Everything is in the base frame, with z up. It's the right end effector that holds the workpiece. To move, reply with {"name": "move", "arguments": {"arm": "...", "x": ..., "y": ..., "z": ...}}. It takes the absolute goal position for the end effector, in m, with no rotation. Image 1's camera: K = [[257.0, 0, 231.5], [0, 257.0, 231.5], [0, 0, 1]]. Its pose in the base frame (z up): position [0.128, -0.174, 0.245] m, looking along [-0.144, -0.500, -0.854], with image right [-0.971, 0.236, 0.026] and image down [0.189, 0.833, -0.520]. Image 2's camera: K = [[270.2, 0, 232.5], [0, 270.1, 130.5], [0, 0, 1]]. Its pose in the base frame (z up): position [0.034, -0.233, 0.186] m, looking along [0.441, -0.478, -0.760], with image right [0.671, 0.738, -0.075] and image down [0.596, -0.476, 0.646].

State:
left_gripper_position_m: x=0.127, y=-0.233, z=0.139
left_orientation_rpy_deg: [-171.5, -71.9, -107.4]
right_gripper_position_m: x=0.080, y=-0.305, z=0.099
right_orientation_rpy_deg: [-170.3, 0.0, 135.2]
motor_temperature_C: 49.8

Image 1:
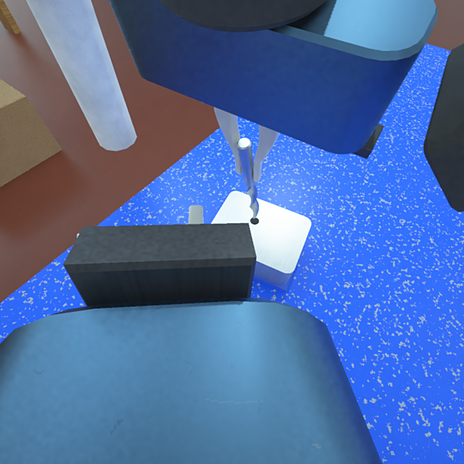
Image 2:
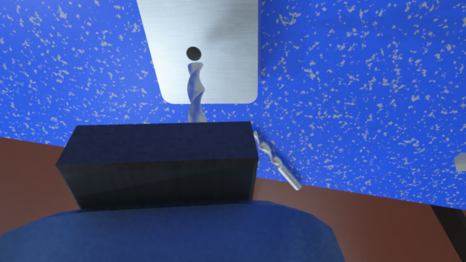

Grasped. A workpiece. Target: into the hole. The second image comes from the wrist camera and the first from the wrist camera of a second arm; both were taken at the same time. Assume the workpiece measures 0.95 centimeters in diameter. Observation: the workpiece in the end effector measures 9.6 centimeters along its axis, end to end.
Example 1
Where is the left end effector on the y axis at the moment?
-0.233 m

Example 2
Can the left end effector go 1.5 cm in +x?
{"name": "move", "arguments": {"arm": "left", "x": 0.142, "y": -0.233, "z": 0.139}}
